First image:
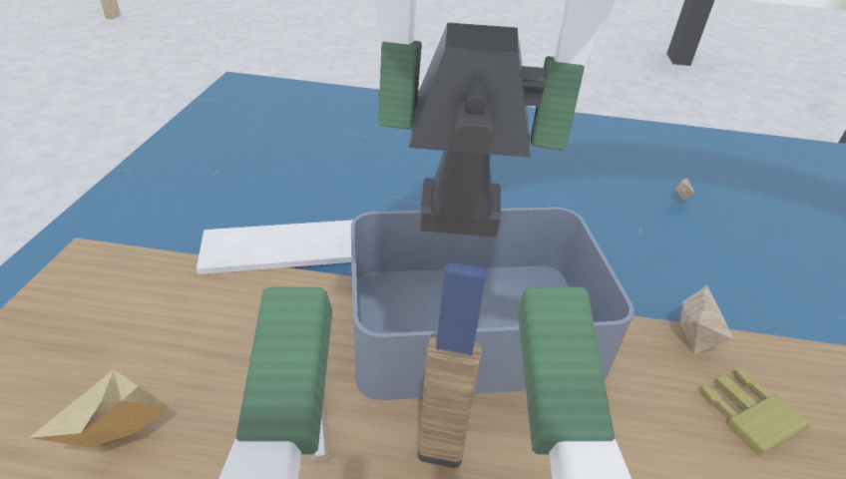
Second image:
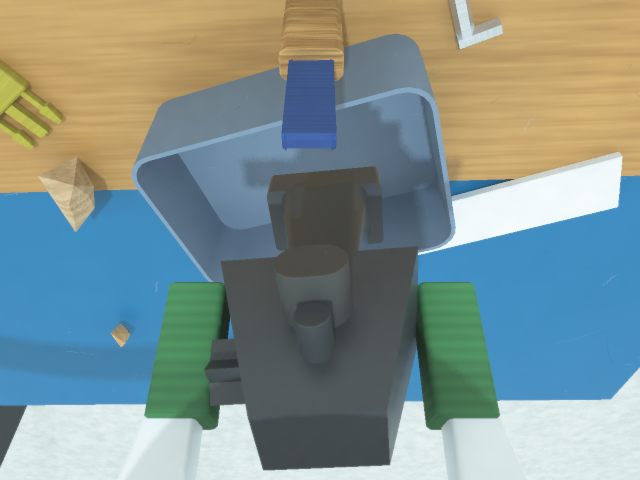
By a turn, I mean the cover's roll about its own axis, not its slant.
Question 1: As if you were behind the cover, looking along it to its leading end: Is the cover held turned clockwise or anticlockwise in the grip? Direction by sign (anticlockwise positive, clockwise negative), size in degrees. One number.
6
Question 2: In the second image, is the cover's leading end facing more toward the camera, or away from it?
away
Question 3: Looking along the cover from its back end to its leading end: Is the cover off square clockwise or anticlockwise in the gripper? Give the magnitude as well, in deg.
anticlockwise, 6 degrees
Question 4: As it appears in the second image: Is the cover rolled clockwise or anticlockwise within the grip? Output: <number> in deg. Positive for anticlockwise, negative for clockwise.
6
